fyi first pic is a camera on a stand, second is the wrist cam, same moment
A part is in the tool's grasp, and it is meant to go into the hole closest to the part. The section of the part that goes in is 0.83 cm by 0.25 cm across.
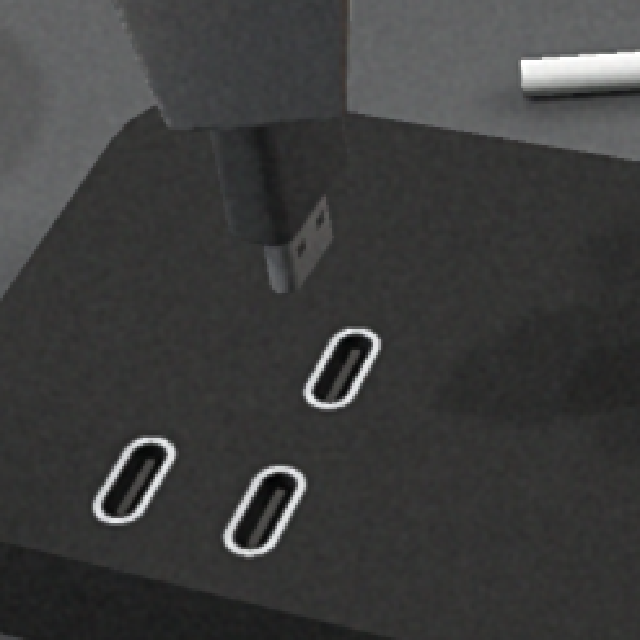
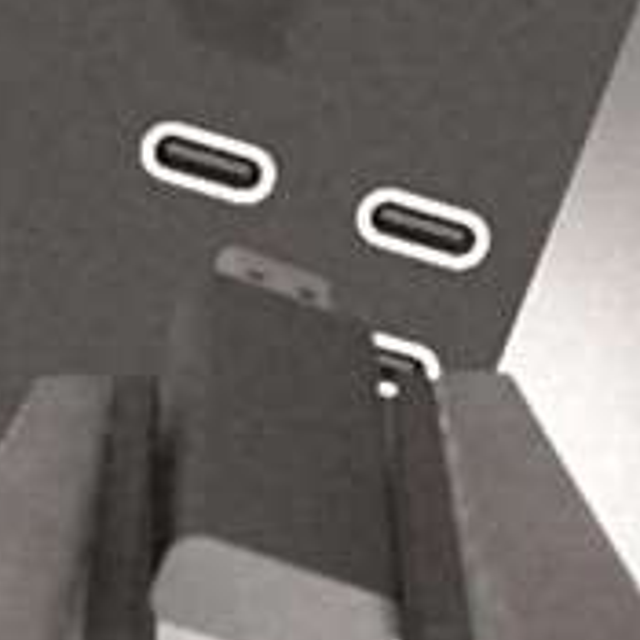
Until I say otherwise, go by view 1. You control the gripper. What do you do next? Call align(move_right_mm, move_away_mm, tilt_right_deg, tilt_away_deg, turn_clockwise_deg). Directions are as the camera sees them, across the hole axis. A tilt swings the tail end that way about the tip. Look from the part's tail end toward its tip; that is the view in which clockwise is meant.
align(2.2, 4.7, 2, -1, -4)

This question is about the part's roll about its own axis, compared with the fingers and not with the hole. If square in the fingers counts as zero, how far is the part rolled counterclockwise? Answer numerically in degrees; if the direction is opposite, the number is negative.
-22

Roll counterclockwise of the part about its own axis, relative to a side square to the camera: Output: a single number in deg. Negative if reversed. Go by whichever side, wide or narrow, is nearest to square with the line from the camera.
-32
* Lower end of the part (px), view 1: [302, 262]
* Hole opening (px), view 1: [342, 368]
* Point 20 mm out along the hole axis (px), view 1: [321, 185]
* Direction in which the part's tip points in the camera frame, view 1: [0.17, 0.83, 0.53]
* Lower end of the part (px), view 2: [274, 276]
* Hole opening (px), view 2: [208, 162]
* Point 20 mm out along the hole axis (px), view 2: [200, 281]
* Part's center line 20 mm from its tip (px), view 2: [276, 446]
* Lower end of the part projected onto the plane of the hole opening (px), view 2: [272, 182]
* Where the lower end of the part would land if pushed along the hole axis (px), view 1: [320, 409]

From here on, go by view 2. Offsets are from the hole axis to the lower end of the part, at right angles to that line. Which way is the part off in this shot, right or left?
It's off to the right.

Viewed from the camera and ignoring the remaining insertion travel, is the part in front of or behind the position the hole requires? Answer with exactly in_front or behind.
behind

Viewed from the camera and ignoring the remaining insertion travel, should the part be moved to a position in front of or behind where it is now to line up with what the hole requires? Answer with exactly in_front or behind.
in_front
